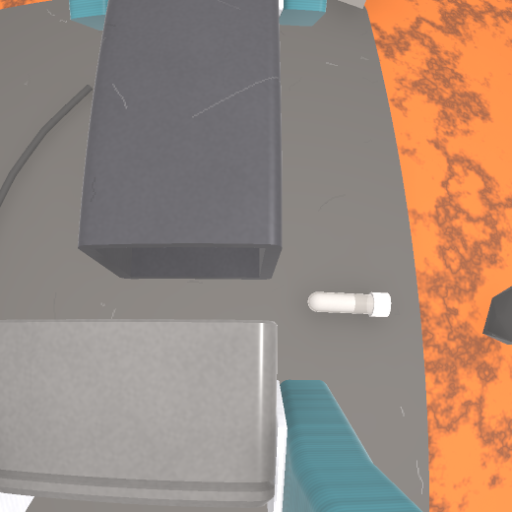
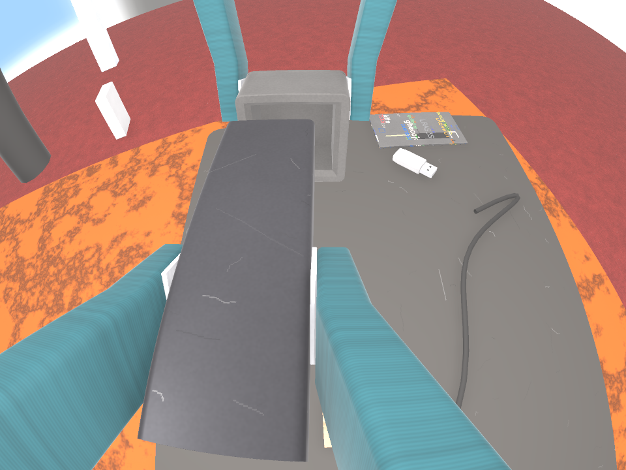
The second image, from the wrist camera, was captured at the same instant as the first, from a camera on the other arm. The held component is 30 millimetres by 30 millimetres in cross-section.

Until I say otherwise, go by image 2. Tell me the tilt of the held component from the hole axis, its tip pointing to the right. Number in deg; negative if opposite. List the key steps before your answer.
Tip at (273, 155)
50 mm back along its center line: (253, 272)
If it were straight, that would be at (254, 272)
The difference has a component of 0.8 px to the left
At about 3.85 px/mm, that's 0.8 / 3.85 = 0.2 mm
Its back end leans asin(0.2 / 50) = 0° that way
Final answer: 0

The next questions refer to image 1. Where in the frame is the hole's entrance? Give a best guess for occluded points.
(147, 329)

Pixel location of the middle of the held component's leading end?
(187, 264)

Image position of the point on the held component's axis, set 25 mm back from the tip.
(192, 130)

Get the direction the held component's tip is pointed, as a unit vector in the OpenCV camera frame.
[-0.02, 1.00, -0.01]

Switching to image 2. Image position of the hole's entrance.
(293, 141)

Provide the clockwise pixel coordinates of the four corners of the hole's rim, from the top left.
(249, 107), (335, 107), (332, 172), (258, 172)

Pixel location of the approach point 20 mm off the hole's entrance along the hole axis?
(290, 174)

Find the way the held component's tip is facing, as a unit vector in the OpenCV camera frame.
[0.02, -0.77, 0.64]

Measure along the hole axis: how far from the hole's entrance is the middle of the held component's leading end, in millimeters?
11.0 mm

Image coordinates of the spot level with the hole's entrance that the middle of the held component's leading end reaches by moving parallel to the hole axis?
(276, 138)

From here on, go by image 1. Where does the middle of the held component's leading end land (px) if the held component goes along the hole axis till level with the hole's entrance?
(185, 328)

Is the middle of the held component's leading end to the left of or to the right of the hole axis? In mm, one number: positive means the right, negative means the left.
6.5

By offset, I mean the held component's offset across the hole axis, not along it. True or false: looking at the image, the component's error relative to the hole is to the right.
True
